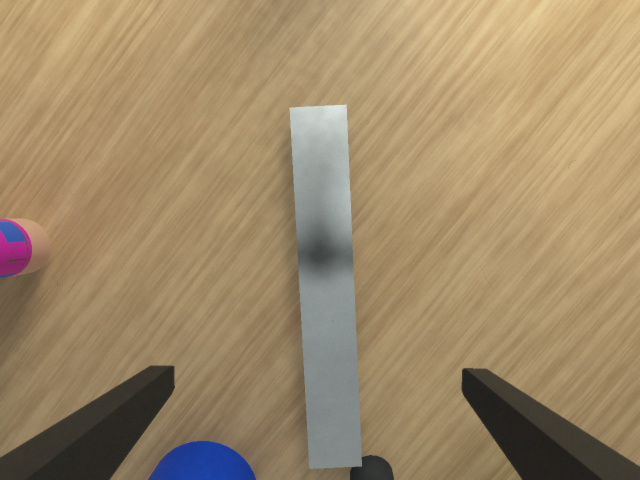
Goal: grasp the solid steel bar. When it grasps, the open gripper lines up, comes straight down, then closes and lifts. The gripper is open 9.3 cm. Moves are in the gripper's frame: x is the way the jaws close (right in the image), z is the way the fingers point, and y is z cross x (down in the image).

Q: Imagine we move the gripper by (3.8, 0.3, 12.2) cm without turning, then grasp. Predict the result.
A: A finger hits the solid steel bar on the way in.
